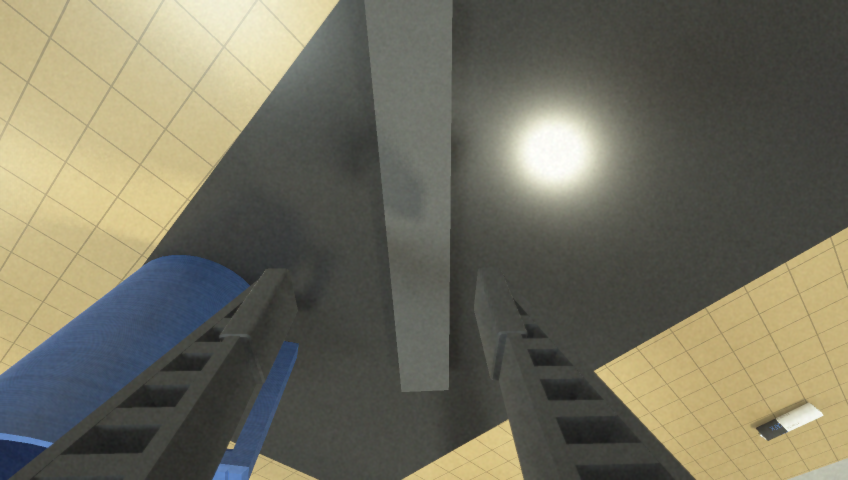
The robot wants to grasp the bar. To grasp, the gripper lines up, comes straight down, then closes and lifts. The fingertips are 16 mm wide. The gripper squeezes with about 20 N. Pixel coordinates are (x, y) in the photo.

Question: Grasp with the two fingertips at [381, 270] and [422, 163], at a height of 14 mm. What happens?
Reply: A finger hits the bar on the way in.
